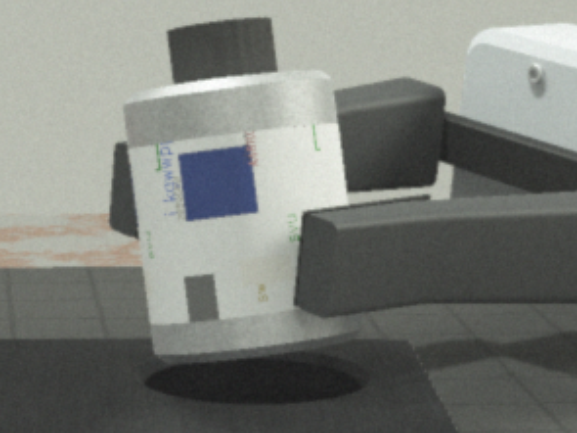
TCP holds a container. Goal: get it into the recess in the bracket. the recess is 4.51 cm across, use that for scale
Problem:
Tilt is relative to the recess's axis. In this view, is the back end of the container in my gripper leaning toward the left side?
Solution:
Yes
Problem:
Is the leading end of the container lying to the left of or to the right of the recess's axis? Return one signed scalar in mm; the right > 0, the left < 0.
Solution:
1.3
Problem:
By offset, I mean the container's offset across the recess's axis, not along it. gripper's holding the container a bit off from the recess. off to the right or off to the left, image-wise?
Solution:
to the right
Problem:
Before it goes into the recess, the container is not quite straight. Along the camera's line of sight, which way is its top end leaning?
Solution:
Away from the camera
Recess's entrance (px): (253, 374)
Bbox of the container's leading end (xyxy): [166, 336, 354, 363]
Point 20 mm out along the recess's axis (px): (254, 280)
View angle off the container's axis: 86°
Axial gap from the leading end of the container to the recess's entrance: 5.5 mm
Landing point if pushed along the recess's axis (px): (259, 375)
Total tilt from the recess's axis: 12°
